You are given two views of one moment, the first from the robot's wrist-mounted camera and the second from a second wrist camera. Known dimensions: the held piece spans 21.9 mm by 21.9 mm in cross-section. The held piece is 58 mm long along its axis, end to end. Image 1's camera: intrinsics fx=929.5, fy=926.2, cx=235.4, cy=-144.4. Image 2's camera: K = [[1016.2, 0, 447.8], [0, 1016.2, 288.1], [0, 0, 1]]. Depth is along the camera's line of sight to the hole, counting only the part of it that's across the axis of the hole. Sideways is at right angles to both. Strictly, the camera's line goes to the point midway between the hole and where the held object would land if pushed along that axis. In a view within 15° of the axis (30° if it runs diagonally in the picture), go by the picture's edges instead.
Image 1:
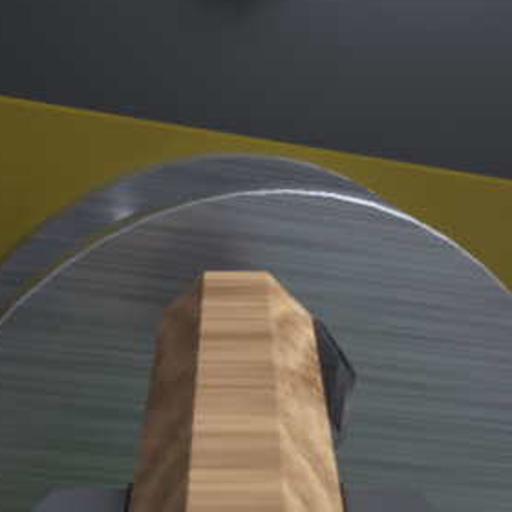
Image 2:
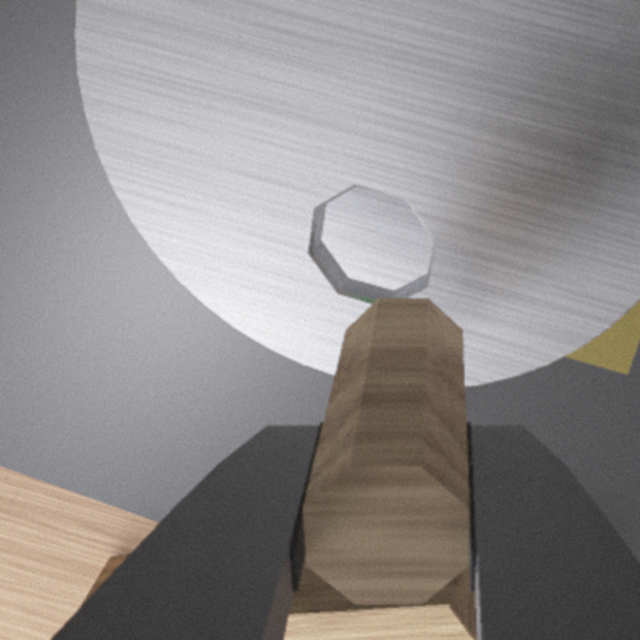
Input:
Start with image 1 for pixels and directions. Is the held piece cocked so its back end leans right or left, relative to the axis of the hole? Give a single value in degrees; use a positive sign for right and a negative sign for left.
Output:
-14.8

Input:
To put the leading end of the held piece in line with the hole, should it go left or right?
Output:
Right

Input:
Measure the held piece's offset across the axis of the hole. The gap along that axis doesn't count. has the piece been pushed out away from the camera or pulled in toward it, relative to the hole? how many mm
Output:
pulled in toward the camera, 17 mm

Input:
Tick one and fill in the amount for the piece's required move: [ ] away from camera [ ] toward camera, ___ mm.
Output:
Away from camera, 17 mm

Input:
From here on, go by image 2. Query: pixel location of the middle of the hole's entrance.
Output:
(371, 248)

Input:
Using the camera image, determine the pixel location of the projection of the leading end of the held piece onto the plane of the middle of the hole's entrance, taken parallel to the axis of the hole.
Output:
(422, 315)

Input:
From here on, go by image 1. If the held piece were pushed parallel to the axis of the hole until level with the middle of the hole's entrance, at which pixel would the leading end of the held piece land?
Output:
(216, 313)

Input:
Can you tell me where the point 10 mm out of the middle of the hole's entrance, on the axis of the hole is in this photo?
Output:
(296, 427)

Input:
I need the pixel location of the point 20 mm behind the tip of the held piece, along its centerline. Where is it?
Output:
(235, 432)

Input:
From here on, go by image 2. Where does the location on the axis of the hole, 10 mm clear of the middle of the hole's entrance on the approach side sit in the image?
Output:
(355, 271)

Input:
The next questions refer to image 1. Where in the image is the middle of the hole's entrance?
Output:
(278, 398)

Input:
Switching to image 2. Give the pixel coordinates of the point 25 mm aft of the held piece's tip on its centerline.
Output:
(398, 416)

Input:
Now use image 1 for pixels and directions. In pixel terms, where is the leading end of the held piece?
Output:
(235, 347)

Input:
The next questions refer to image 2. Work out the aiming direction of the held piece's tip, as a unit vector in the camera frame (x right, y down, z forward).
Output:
[0.00, -0.37, 0.93]

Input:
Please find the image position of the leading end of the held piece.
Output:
(404, 352)

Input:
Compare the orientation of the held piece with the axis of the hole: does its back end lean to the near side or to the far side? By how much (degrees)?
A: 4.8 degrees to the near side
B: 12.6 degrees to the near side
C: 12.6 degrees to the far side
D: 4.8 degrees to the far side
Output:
B

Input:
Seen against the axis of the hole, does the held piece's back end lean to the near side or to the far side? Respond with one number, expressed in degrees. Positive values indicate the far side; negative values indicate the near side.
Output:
-12.6
